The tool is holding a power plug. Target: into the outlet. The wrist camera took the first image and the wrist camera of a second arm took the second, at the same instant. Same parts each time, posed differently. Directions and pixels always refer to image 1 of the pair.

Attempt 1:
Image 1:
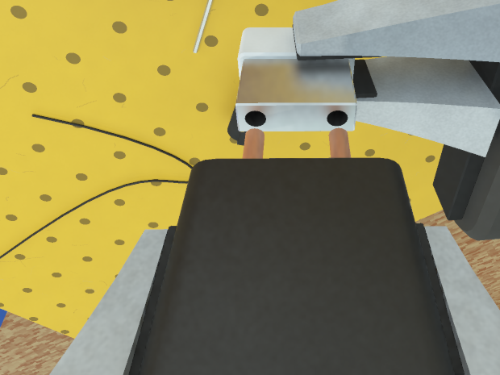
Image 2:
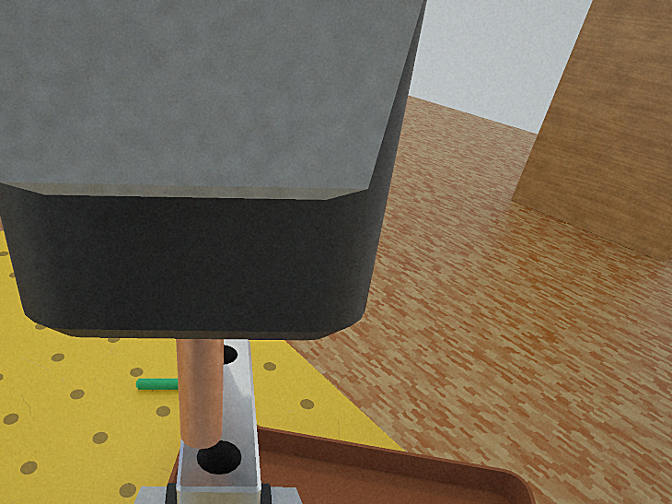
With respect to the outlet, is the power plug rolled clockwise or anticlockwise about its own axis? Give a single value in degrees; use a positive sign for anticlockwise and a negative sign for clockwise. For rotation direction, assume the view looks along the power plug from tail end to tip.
0

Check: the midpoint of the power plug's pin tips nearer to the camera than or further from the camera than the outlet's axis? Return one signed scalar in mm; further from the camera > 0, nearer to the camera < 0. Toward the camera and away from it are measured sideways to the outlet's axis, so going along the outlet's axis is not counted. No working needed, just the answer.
+2
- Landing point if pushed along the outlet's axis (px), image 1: (296, 124)

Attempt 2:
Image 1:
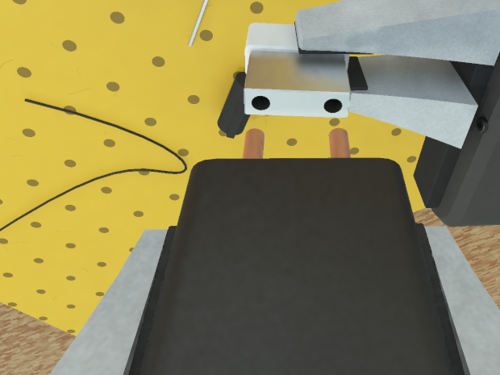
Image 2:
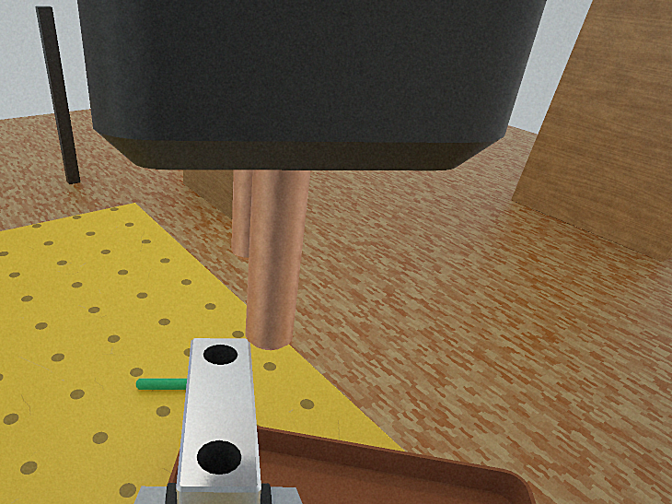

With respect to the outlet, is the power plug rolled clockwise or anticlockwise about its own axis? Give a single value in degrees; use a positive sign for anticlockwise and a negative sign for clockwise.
+3

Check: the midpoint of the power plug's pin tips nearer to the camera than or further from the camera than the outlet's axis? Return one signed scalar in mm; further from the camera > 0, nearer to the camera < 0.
-4
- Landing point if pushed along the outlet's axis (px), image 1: (296, 92)

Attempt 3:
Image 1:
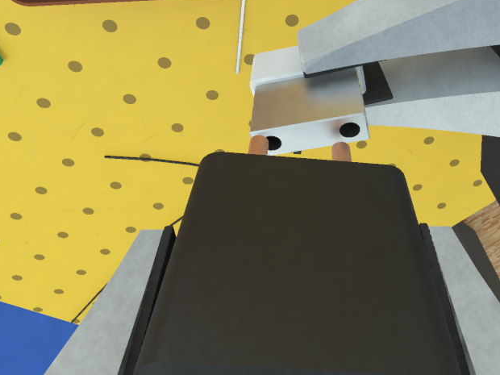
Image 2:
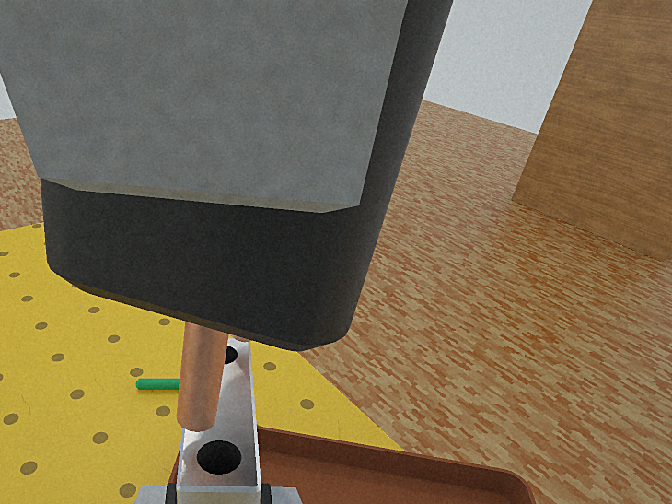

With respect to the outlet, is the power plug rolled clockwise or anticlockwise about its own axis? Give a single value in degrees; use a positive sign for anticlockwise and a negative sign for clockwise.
-18

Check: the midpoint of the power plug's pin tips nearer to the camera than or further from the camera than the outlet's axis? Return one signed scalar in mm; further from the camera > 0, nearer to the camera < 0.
0
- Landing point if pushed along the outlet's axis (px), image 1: (300, 137)

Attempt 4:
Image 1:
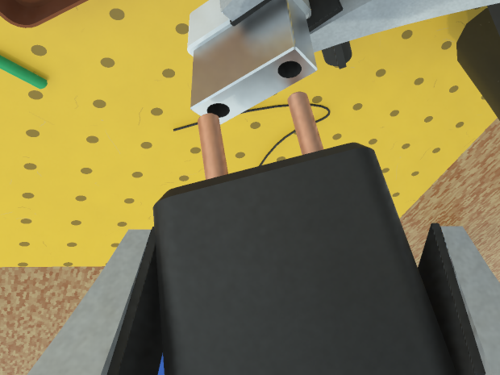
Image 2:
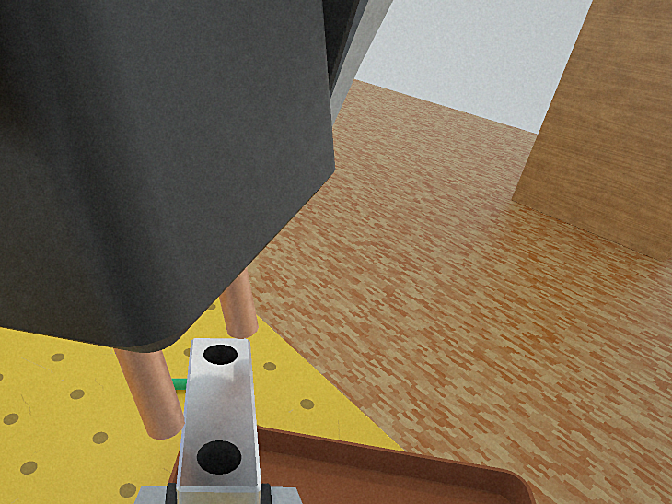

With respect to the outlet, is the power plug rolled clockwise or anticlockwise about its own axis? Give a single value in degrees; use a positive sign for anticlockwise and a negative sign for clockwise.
-29

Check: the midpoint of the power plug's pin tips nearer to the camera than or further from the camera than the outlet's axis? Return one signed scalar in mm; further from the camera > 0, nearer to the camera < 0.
+2
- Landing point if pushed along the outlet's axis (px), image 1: (252, 96)
